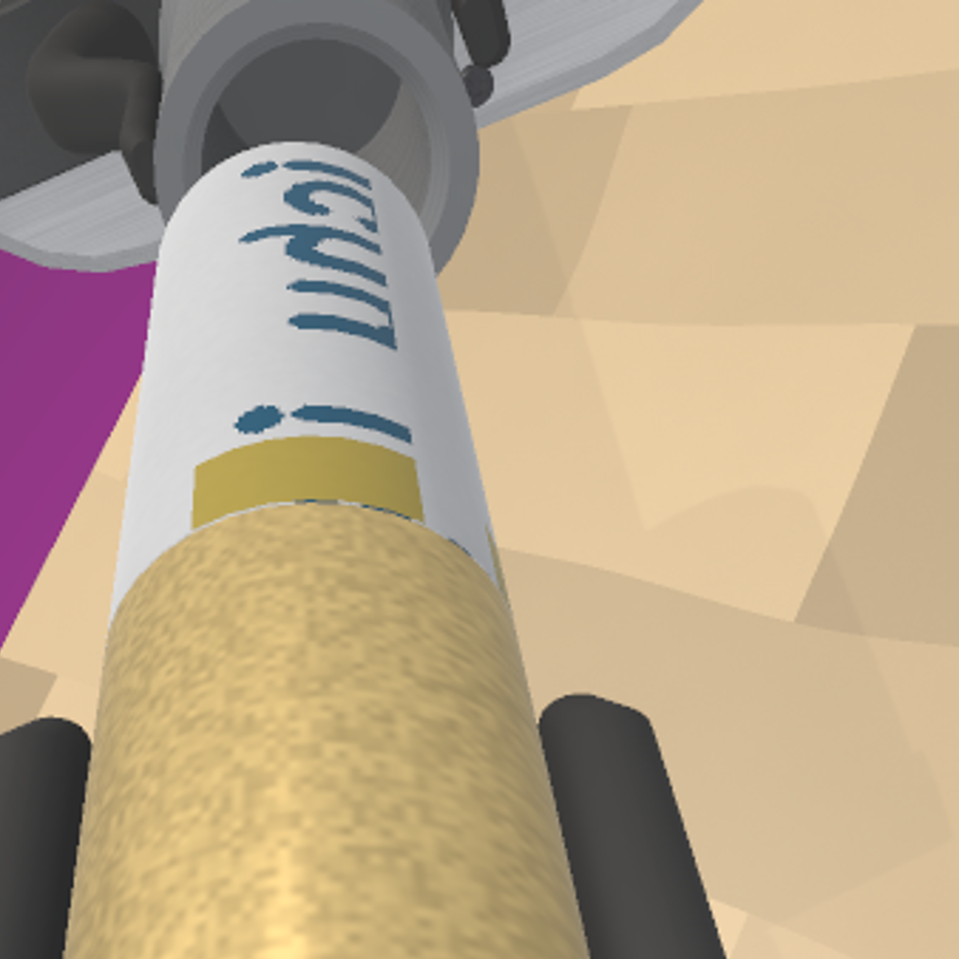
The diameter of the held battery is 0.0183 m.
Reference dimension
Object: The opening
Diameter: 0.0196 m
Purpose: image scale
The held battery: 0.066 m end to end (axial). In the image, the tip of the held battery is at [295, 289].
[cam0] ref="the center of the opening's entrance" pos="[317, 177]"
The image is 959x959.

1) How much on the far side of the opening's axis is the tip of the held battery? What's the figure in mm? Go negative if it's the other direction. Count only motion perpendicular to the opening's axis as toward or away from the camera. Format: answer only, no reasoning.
-3.5

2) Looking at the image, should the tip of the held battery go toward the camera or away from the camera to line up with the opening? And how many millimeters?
away, 3.5 mm

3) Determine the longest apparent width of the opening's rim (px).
249 px

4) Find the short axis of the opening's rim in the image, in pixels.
231 px

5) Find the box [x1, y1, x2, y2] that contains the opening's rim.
[201, 44, 432, 293]

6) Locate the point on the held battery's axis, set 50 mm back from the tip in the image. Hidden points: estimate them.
[320, 872]

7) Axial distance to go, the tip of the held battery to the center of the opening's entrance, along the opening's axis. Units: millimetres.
28.8 mm

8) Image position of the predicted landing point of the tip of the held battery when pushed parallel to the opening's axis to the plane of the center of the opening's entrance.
[288, 134]
